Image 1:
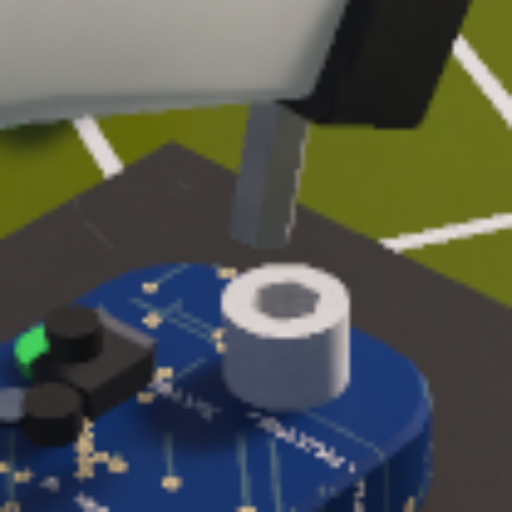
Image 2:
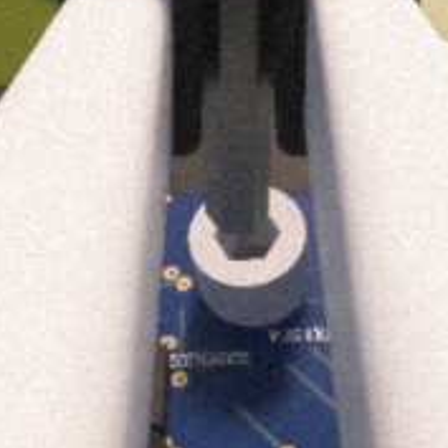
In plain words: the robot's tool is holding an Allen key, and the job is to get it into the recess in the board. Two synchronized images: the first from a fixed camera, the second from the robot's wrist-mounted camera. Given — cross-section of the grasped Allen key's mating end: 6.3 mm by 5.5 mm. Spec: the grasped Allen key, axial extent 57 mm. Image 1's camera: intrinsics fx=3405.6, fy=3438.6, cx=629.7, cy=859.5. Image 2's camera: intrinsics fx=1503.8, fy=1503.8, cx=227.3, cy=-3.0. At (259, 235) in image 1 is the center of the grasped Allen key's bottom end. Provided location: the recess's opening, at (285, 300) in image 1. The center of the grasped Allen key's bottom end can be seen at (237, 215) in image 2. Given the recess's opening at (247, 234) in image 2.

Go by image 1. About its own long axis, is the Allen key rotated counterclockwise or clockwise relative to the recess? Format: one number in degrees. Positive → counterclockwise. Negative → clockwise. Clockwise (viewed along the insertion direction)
2
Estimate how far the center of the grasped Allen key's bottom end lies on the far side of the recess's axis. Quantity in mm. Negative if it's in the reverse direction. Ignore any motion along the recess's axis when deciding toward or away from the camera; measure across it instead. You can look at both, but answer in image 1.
-2.5
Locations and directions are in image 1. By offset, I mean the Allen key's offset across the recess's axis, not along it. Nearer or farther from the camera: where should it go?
farther
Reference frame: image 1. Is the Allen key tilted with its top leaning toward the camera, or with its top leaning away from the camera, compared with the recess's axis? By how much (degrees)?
2° away
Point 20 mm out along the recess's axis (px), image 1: (281, 119)
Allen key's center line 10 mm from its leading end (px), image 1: (275, 142)
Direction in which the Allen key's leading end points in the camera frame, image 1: [-0.22, 0.74, 0.64]
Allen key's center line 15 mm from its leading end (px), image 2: (237, 109)
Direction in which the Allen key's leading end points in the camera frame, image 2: [0.00, 0.75, 0.67]
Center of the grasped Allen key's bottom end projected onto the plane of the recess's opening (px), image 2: (246, 262)
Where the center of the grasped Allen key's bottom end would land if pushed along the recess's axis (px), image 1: (261, 315)
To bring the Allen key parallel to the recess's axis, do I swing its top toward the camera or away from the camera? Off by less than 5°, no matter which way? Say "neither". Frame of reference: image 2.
Toward
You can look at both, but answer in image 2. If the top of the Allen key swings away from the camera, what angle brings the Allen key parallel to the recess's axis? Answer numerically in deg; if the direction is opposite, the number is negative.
-7
